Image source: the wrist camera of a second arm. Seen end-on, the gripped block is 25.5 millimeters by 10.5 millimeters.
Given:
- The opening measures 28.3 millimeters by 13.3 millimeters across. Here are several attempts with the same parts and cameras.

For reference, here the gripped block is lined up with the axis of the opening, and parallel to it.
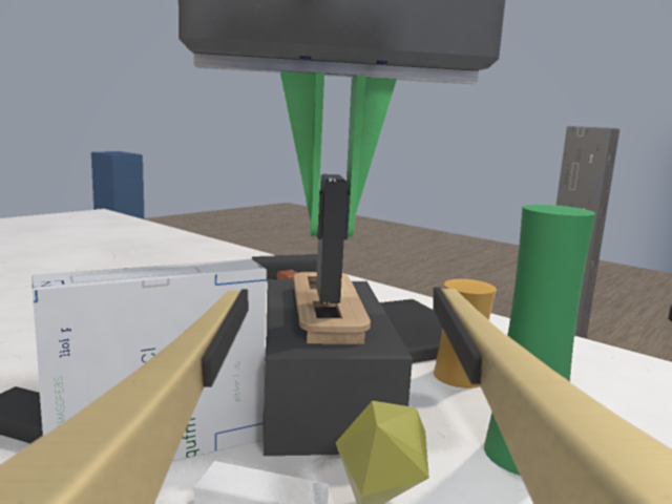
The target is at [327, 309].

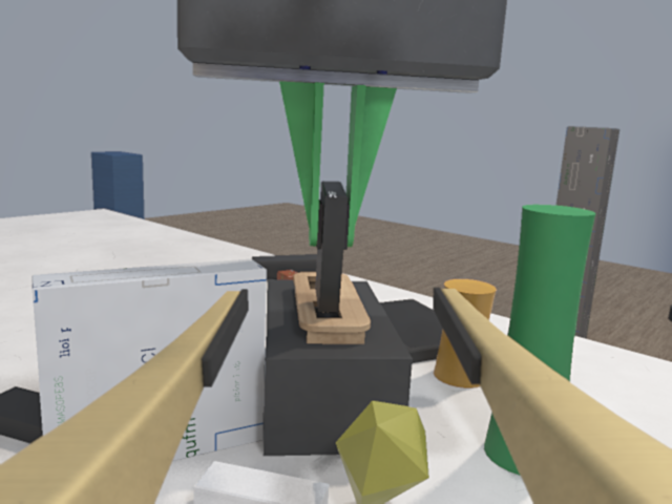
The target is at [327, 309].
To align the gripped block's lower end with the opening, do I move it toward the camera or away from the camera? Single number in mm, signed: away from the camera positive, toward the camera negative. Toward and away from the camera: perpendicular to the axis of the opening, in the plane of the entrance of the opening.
-2.3
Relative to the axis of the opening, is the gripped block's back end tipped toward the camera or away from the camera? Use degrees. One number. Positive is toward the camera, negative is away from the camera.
9
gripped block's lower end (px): [326, 301]

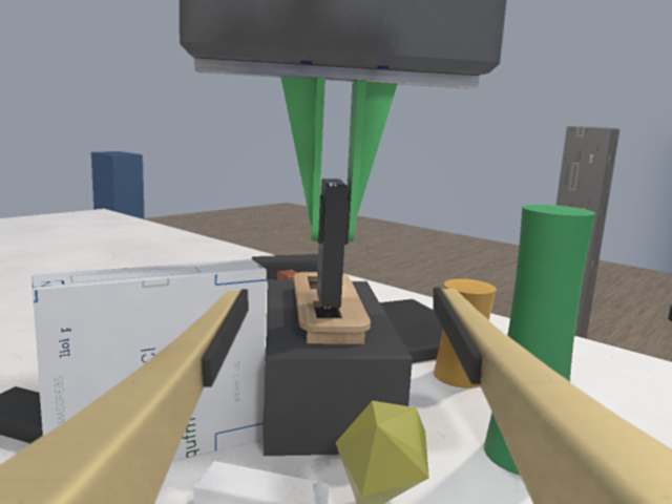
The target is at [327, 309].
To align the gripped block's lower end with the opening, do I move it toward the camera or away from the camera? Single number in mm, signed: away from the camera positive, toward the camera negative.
0.8
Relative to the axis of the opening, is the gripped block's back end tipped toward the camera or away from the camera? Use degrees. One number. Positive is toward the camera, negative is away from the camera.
0
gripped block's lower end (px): [328, 300]

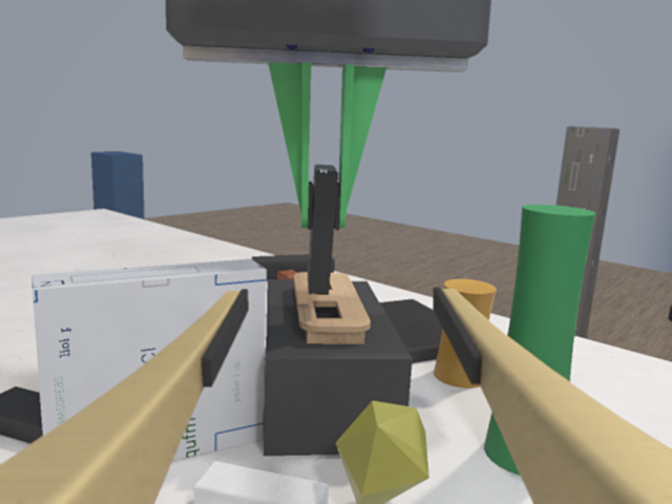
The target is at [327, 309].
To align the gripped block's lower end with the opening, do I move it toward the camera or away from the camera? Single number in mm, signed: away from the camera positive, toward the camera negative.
-1.0
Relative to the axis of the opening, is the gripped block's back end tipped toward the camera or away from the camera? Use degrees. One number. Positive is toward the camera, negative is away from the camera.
2
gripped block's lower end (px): [317, 287]

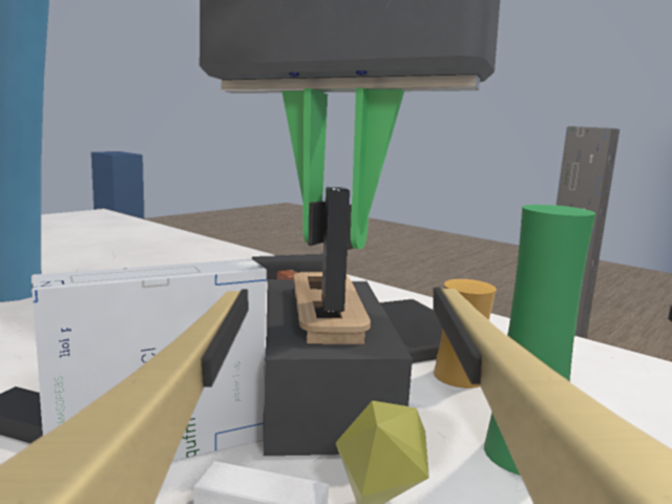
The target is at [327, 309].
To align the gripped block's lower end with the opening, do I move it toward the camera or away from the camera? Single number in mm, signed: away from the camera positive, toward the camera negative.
-2.2
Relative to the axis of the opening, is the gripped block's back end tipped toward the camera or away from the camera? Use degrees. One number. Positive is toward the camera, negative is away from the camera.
-5
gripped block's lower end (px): [332, 306]

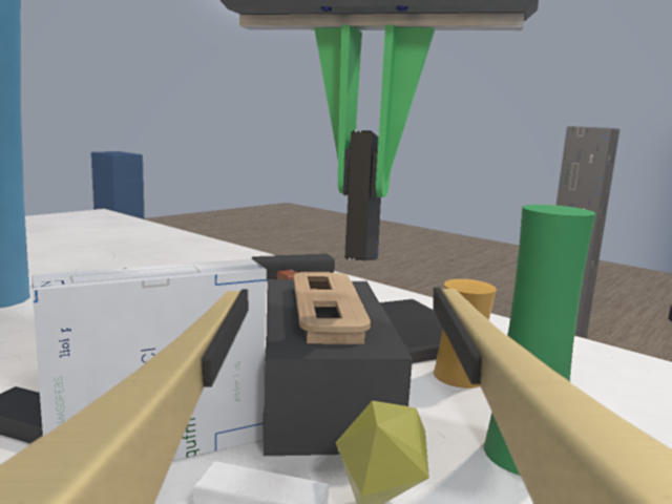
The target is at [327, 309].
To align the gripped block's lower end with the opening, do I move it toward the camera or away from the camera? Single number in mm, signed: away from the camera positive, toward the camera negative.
7.0
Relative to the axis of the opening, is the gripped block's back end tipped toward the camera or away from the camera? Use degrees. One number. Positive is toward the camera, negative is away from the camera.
-12
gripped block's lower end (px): [361, 259]

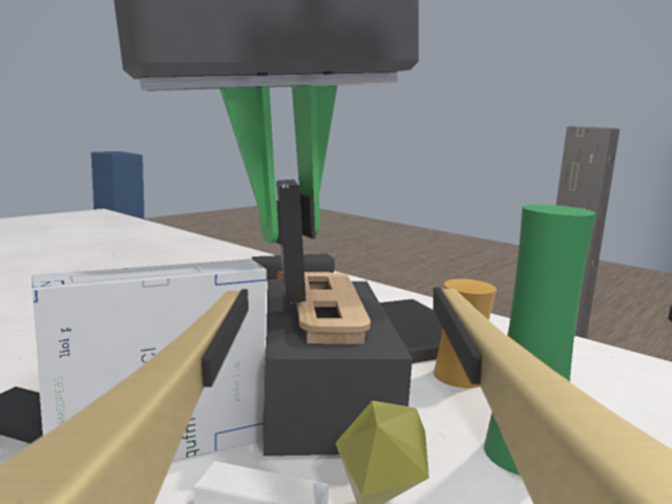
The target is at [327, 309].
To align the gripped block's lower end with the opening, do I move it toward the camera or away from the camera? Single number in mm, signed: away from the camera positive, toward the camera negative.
-16.1
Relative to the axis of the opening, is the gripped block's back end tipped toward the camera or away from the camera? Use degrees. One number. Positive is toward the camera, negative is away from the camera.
1
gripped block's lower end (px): [294, 295]

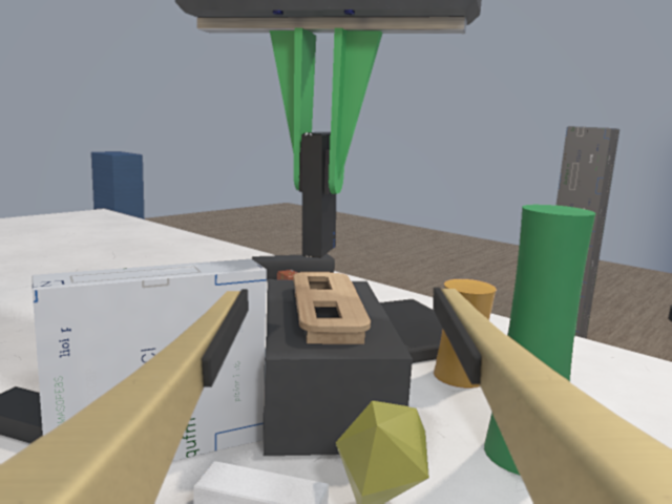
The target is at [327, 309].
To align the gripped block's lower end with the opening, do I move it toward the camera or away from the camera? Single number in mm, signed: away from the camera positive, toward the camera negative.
-10.0
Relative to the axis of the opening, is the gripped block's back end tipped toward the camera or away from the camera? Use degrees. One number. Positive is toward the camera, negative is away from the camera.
0
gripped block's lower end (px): [319, 252]
